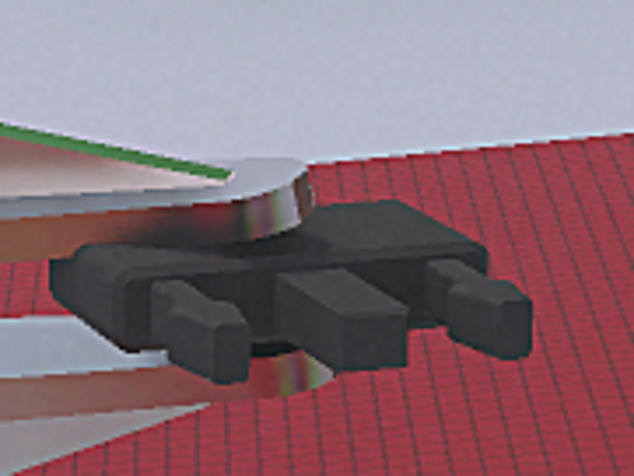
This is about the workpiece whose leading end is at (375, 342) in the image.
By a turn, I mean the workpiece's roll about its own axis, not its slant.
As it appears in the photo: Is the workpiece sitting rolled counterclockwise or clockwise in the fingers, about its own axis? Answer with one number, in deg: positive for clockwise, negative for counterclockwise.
+13.4
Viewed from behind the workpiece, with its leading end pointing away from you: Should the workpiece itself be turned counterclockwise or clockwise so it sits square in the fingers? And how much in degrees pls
13.4° clockwise
